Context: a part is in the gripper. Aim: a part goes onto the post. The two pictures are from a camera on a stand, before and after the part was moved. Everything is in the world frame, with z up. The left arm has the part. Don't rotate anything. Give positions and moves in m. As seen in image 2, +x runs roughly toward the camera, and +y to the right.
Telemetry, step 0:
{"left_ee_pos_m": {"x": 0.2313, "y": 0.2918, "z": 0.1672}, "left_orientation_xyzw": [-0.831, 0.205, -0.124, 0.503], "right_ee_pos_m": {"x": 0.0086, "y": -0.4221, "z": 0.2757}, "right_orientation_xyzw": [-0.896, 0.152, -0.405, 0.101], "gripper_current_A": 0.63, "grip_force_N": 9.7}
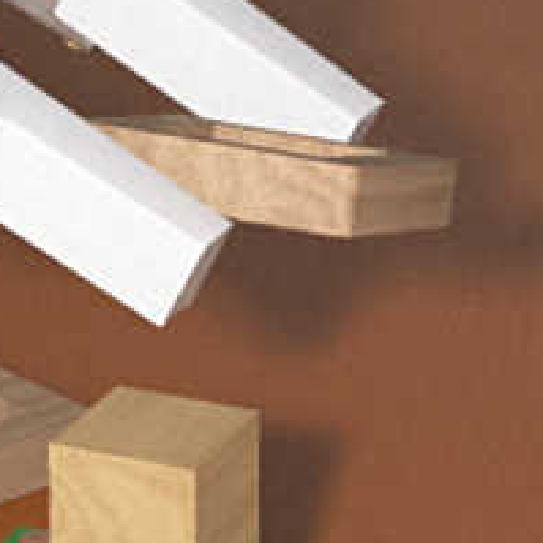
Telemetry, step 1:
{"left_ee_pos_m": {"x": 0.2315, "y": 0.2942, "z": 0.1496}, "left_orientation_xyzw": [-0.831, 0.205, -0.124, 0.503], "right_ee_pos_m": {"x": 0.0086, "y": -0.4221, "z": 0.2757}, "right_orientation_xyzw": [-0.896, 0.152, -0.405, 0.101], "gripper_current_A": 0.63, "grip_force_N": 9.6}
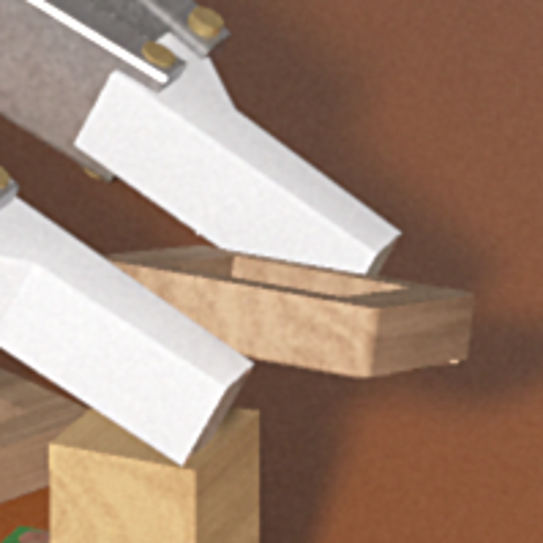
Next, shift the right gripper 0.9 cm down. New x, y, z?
{"x": 0.0086, "y": -0.4221, "z": 0.2667}

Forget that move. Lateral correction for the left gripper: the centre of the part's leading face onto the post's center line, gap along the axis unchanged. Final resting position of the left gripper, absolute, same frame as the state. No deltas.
{"x": 0.2409, "y": 0.2788, "z": 0.1496}
